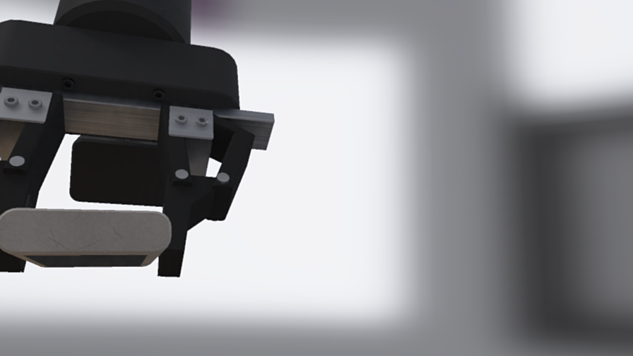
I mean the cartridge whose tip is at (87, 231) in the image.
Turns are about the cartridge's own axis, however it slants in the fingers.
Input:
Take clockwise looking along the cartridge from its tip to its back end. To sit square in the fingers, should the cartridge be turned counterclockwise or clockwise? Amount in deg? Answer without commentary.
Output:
clockwise, 3°
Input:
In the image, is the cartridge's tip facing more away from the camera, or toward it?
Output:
toward
